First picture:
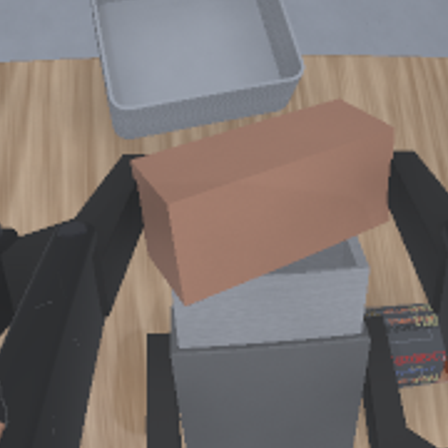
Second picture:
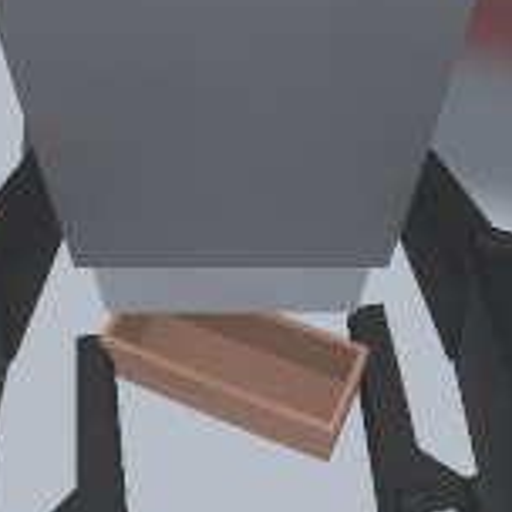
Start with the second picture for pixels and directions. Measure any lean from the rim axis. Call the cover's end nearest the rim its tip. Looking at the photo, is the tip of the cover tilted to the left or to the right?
To the left.
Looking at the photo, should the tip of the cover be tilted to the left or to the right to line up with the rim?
To the right.
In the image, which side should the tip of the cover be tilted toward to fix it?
Right
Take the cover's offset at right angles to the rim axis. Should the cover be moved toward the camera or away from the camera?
away from the camera
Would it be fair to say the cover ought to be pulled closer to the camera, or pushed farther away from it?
pushed
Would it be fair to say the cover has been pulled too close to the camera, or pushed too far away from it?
pulled
